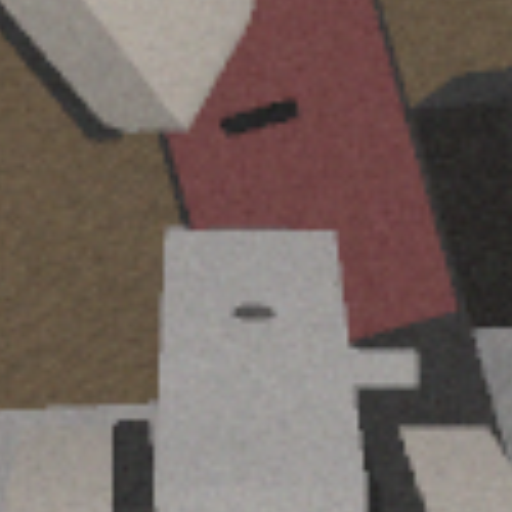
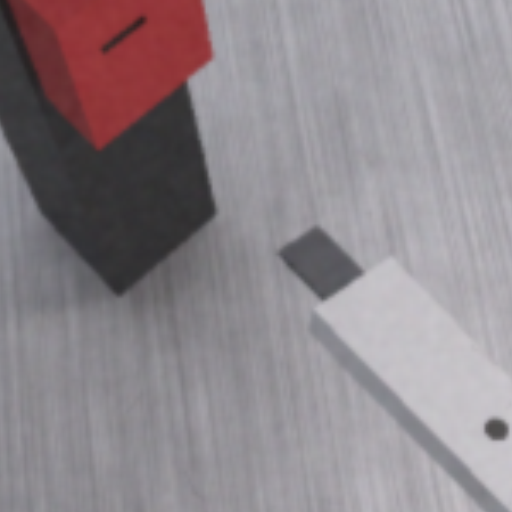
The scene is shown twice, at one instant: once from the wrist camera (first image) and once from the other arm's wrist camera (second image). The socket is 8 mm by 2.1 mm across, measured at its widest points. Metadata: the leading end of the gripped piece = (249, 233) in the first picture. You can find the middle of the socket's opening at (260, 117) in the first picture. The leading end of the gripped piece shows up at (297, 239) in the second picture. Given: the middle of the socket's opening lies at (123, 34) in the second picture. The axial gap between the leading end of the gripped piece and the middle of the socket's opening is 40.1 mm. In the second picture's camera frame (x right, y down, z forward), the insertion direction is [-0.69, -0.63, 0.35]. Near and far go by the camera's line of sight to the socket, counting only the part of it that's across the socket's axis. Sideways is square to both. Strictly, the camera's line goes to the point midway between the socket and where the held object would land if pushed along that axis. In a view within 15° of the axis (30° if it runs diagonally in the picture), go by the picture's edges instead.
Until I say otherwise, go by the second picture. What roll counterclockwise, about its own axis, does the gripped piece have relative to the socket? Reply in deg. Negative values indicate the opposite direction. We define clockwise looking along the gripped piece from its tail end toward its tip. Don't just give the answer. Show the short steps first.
Across its tip, its midline runs from (277, 252) to (317, 226)
Matched to the socket, that would run from (277, 256) to (317, 223)
So it's rolled about 16° clockwise
Answer: -16
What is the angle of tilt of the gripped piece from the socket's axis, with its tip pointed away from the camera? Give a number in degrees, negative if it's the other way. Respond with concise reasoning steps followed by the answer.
If it were straight, the gripped piece would be seen about 72° from end-on
It's seen about 68° from end-on
Its tail end leans 72 - 68 = 4° towards the camera, so its tip points away from the camera
Answer: 4
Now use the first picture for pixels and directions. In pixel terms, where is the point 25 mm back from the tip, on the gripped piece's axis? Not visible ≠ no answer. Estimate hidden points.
(252, 308)
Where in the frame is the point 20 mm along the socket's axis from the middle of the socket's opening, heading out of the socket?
(272, 165)
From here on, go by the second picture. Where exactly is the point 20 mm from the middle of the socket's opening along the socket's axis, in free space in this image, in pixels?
(216, 125)
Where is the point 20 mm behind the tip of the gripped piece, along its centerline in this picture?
(400, 345)
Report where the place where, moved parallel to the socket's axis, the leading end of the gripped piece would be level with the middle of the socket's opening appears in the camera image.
(105, 48)
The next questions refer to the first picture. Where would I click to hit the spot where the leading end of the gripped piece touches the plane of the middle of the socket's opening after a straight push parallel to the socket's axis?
(227, 126)
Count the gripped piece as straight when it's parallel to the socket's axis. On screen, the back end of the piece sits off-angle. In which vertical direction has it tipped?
Up
